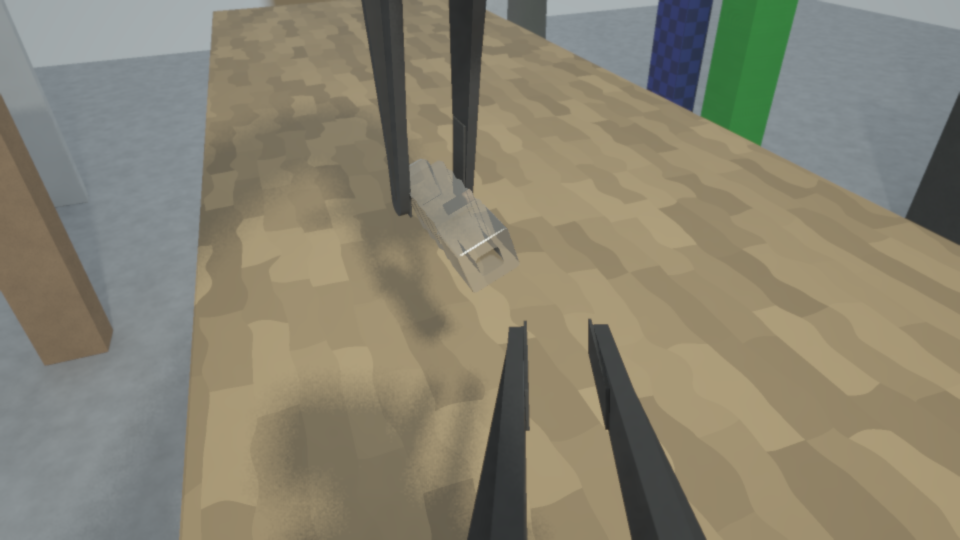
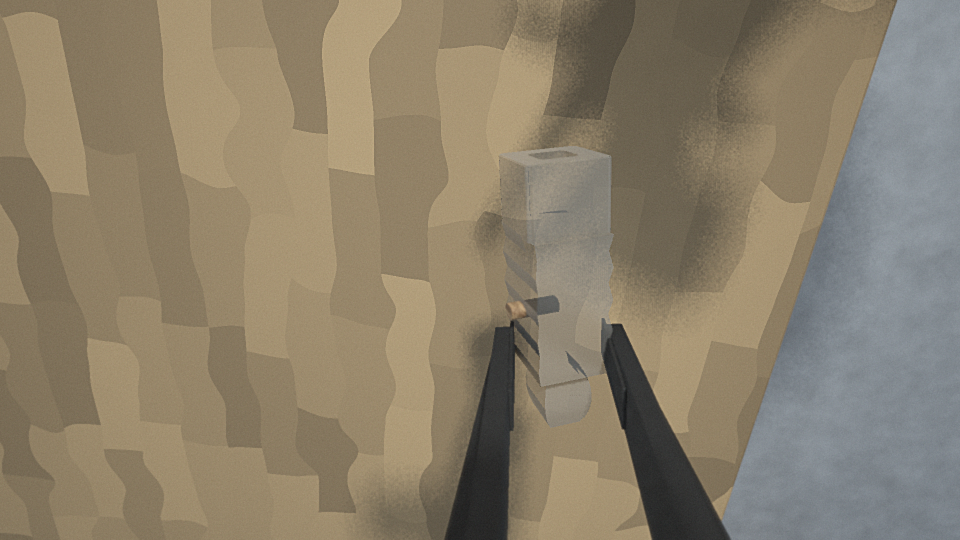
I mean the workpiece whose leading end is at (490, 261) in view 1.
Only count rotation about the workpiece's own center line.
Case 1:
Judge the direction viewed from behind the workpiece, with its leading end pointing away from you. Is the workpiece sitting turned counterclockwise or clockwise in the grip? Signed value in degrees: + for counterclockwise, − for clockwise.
-20
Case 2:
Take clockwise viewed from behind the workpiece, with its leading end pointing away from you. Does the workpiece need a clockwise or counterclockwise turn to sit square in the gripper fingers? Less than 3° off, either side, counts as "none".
counterclockwise
